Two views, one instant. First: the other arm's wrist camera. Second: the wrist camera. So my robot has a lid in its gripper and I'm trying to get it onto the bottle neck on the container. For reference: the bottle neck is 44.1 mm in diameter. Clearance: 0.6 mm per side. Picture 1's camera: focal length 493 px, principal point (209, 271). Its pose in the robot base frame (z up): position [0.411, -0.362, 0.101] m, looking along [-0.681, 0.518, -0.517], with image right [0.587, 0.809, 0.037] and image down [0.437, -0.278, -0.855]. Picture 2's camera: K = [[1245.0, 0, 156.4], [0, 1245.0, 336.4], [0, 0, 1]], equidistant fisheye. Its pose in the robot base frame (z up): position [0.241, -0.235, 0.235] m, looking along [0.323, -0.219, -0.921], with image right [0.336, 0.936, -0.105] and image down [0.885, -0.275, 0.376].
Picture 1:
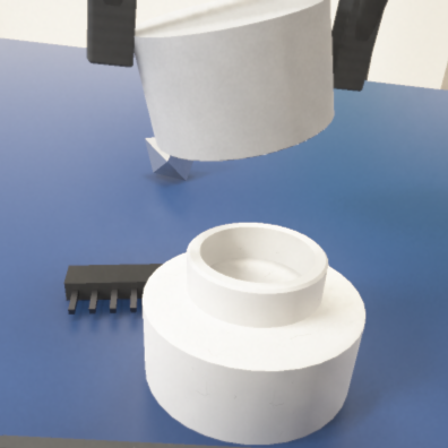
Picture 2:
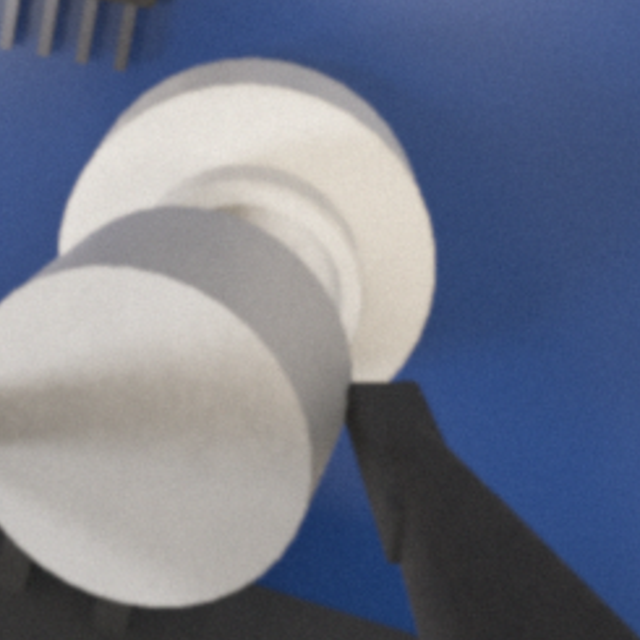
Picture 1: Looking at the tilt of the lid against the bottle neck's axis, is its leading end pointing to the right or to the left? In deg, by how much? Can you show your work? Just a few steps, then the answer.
Leading end at (242, 124)
20 mm back along its center line: (232, 47)
If it were straight, that would be at (248, 45)
The difference has a component of 15.8 px to the left
At about 3.93 px/mm, that's 15.8 / 3.93 = 4.0 mm
Its rear end leans asin(4.0 / 20) = 12° that way, so its leading end points to the right
Final answer: 12 degrees right

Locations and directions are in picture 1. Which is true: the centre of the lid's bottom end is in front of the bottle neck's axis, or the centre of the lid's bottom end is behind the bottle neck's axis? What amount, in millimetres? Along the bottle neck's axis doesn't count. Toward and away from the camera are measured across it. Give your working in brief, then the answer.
Picture 1: leading end at (242, 124), bottle neck at (257, 252)
Picture 2: leading end at (190, 363), bottle neck at (242, 301)
Let g be the gap along the axis, d the offset away from picture 1's camera, and s the offset to the right in picture 1
s ≈ -7.4 mm
In picture 1 it looks 34.7 mm out along the axis: 0.88 g + 0.48 d + 0.01 s = 34.7
In picture 2 it looks 10.1 mm out along the axis: 0.35 g - 0.89 d + 0.28 s = 10.1
Solving: g = 38.7 mm, d = 1.5 mm
Final answer: 1.5 mm behind

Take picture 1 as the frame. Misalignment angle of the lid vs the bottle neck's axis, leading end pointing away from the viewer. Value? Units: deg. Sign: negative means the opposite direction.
5

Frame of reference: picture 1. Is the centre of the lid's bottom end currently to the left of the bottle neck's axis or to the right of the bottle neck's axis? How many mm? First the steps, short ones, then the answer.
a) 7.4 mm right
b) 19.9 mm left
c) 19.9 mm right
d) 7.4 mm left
Leading end at (242, 124), bottle neck at (257, 252)
Gap along the axis ≈ 38.7 mm
Pushed straight on, it lands at (234, 247)
Its miss has a component of 23.5 px to the left
Scale that way ≈ 3.18 px/mm
Offset = 23.5 / 3.18 = 7.4 mm
Final answer: d
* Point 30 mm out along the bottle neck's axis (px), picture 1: (266, 158)
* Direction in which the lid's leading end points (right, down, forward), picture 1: [0.17, 0.81, 0.56]
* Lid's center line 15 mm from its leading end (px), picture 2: (158, 404)
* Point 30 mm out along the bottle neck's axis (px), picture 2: (234, 368)
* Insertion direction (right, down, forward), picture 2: [0.10, -0.38, 0.92]
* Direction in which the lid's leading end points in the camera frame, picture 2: [0.32, -0.36, 0.88]
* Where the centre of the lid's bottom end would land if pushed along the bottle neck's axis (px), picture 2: (208, 277)

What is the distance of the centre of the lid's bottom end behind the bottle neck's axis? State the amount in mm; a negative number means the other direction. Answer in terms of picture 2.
-3.5

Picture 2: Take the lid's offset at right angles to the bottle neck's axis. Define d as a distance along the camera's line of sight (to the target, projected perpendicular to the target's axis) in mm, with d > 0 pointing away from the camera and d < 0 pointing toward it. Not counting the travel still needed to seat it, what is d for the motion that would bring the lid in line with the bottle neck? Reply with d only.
3.5

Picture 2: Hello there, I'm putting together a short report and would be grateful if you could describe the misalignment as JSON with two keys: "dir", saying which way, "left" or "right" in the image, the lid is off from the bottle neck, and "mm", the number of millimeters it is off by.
{"dir": "left", "mm": 6.7}
